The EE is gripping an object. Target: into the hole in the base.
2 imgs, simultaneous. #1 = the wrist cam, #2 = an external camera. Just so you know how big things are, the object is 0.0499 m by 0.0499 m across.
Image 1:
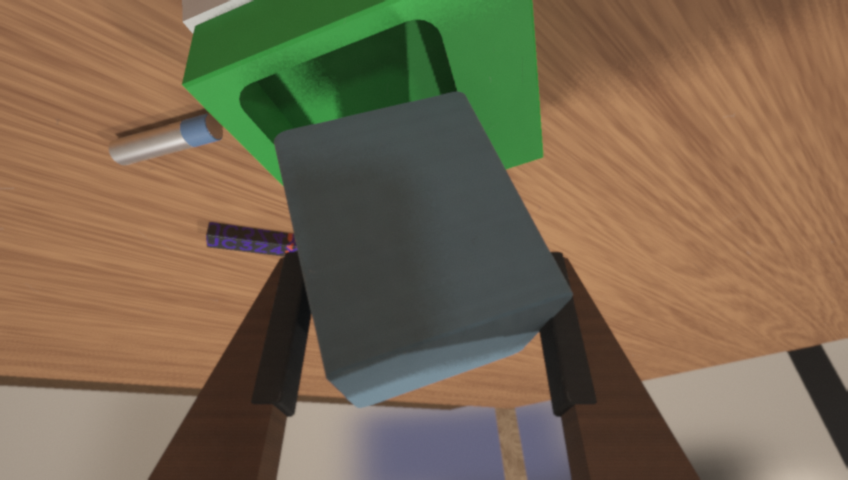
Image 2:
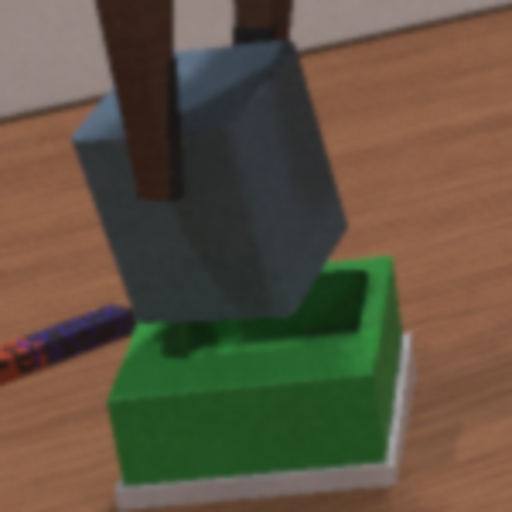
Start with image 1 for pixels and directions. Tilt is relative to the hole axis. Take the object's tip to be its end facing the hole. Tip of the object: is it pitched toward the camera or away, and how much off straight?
Toward, 3.6°

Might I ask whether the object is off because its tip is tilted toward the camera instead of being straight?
Yes

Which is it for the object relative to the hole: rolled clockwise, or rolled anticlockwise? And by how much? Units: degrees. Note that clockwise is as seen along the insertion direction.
17.2° clockwise

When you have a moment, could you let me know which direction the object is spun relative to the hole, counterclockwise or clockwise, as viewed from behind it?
Clockwise

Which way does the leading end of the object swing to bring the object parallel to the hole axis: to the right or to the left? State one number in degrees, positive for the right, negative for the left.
9.7

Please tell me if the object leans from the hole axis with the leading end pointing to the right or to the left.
Left

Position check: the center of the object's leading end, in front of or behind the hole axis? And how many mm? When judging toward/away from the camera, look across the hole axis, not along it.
4.9 mm behind
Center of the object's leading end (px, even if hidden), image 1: (380, 172)
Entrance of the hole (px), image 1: (371, 131)
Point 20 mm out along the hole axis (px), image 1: (377, 182)
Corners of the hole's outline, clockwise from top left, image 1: (226, 92), (434, 10), (477, 160), (331, 208)
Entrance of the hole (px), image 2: (267, 312)
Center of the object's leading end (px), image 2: (243, 273)
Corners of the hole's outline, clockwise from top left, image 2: (184, 286), (371, 266), (357, 340), (156, 361)
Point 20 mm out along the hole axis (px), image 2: (256, 246)
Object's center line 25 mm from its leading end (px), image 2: (218, 196)
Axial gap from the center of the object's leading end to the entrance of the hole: 12.1 mm
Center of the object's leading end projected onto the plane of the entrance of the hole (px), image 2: (250, 313)
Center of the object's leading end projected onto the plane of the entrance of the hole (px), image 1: (376, 143)

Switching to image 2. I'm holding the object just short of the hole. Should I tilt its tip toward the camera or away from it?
Toward the camera.
